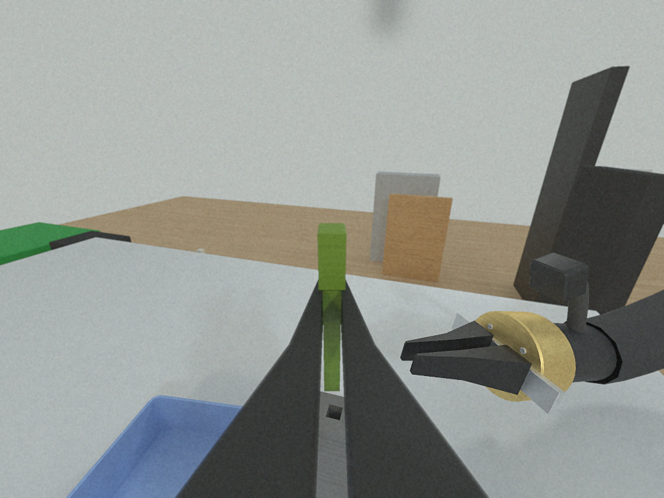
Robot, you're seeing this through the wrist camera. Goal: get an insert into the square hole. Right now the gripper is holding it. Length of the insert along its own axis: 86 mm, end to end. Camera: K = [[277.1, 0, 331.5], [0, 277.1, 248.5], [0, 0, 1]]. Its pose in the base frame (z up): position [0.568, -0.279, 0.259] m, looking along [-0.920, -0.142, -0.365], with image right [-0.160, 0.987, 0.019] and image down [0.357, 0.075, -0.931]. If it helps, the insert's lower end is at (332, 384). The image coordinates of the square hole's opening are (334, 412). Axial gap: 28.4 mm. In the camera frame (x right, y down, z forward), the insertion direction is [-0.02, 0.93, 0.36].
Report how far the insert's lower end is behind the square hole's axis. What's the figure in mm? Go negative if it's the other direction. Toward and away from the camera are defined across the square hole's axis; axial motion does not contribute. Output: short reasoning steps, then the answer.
Tip at (332, 384), square hole at (334, 412)
Gap along the axis ≈ 28.4 mm
Pushed straight in, it lands at (331, 423)
Its miss has a component of 11.0 px toward the viewer
Scale that way ≈ 1.64 px/mm
Offset = 11.0 / 1.64 = 6.7 mm
So: -6.7

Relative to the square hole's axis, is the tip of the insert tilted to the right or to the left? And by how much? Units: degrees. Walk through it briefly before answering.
Tip at (332, 384)
50 mm back along its center line: (332, 304)
If it were straight, that would be at (334, 301)
The difference has a component of 1.9 px to the left
At about 2.22 px/mm, that's 1.9 / 2.22 = 0.9 mm
Its tail end leans asin(0.9 / 50) = 1° that way, so its tip points to the right
So: 1° right

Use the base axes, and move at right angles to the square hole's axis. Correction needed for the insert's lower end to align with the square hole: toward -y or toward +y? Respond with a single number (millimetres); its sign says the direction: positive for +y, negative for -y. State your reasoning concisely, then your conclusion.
Move to the right ≈ 1.7 mm, along [-0.13, 0.99, 0.00]
Move away from the viewer ≈ 6.7 mm, along [-0.99, -0.13, 0.00]
y: 1.7 × 0.99 + 6.7 × -0.13 = 0.8 mm
So: +0.8

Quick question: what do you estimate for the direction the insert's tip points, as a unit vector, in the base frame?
[-0.04, 0.01, -1.00]

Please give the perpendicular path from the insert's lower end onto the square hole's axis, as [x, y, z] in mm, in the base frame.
[-6.9, 0.8, 0.0]

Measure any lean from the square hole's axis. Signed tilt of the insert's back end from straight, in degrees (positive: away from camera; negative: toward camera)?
-2°

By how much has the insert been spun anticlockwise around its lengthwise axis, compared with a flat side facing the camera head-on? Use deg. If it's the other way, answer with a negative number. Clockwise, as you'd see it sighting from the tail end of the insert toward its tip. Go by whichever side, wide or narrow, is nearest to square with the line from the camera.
0
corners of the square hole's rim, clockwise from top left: (329, 404), (342, 407), (339, 420), (325, 416)
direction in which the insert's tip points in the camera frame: [0.00, 0.92, 0.40]
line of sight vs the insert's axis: 40°
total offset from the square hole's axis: 7.0 mm
